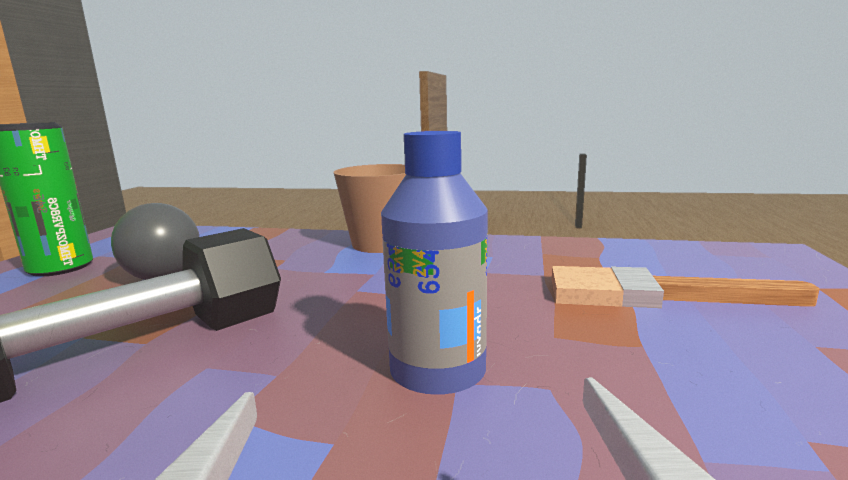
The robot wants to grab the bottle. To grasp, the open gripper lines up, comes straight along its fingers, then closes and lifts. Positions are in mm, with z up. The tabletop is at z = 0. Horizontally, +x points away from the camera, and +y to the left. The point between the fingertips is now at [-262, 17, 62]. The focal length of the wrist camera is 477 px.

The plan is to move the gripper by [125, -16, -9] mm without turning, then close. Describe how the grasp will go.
It's held firmly, and lifts cleanly.

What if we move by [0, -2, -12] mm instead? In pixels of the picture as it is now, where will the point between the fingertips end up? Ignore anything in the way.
[428, 433]

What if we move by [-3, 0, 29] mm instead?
[417, 309]
